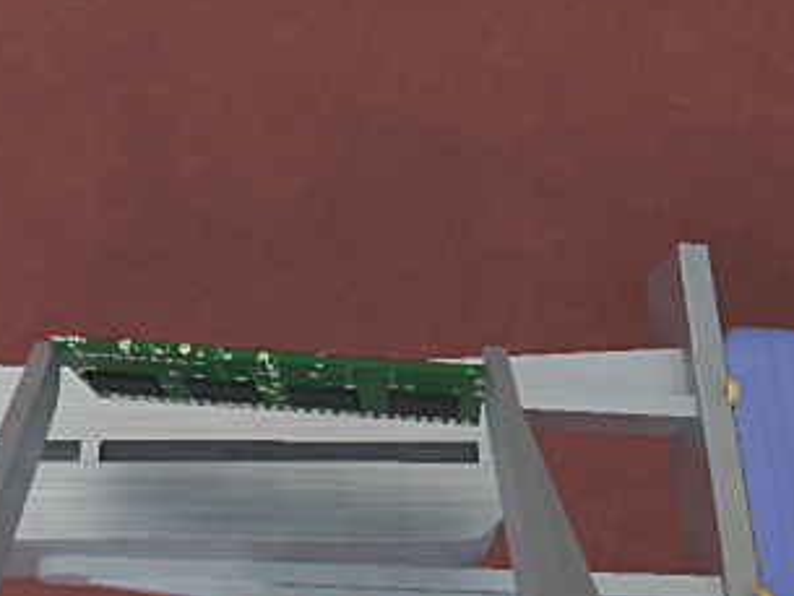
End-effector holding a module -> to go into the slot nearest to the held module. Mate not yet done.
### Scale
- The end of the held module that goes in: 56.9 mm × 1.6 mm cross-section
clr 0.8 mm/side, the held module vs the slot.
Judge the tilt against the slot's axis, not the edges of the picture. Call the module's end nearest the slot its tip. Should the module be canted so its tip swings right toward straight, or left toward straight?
Left
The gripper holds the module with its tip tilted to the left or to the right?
The tip is tilted to the right.
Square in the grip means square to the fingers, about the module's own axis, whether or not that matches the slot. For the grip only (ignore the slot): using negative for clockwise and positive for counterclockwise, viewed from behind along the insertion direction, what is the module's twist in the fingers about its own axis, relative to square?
-4.5°
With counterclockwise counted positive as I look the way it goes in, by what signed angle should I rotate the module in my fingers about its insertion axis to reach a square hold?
4.5°
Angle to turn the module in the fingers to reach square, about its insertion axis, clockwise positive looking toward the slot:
-4.5°
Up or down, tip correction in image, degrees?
Down 4.4°
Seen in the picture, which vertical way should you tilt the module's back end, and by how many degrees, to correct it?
Up, 4.4°
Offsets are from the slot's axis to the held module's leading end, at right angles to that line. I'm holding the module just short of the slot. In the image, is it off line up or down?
up
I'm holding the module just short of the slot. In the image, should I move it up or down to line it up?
down
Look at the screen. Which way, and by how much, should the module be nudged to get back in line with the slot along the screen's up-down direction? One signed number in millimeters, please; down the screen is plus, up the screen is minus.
+3.4 mm
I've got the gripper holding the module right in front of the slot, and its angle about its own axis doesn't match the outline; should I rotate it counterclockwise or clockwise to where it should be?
Rotate it 4.9° counterclockwise.
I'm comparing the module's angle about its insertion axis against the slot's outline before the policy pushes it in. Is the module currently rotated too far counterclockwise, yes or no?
No.
